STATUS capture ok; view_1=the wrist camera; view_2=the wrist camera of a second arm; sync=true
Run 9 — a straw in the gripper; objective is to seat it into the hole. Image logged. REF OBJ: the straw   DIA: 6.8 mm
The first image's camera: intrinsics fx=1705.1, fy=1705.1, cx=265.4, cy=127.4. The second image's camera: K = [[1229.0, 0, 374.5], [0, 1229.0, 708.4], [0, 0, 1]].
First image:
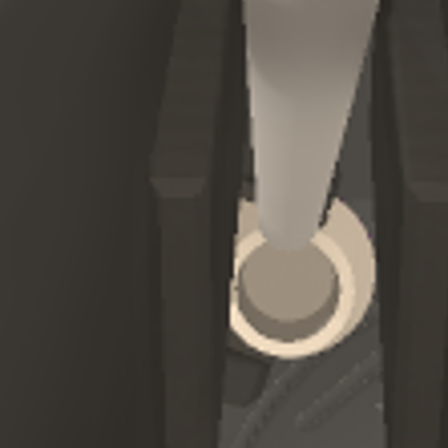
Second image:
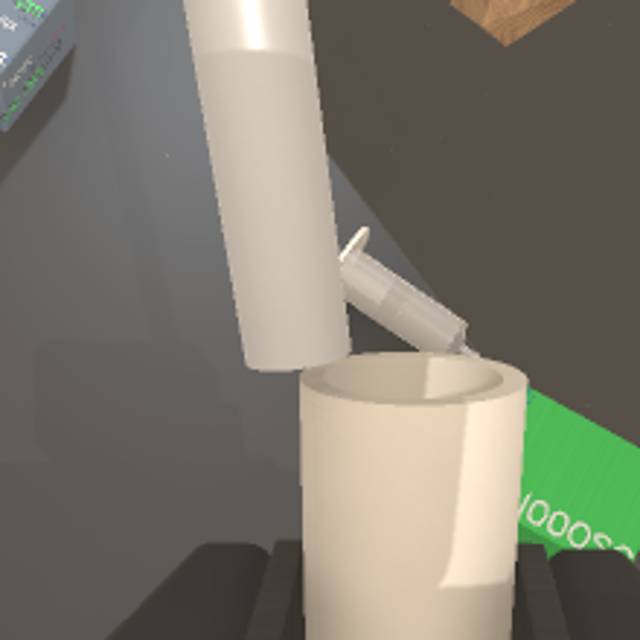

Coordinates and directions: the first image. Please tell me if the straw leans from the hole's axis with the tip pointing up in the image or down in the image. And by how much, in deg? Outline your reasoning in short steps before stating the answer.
Tip at [288, 221]
50 mm back along its center line: [294, 157]
If it were straight, that would be at [286, 235]
The difference has a component of 78.0 px up in the image
At about 12.09 px/mm, that's 78.0 / 12.09 = 6.5 mm
Its back end leans asin(6.5 / 50) = 7° that way, so its tip points down in the image
=> Down, 7°

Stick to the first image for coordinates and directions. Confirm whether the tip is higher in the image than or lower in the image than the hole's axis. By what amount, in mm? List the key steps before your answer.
Tip at [288, 221], hole at [287, 289]
Gap along the axis ≈ 1.8 mm
Pushed straight in, it lands at [288, 220]
Its miss has a component of 69.0 px up in the image
Scale that way ≈ 8.87 px/mm
Offset = 69.0 / 8.87 = 7.8 mm
=> Higher, 7.8 mm
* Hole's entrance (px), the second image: [413, 376]
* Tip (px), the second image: [298, 355]
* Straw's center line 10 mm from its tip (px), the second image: [273, 187]
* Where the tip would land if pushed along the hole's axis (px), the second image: [299, 384]

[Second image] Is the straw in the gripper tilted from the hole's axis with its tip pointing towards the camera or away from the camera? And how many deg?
Away, 2°
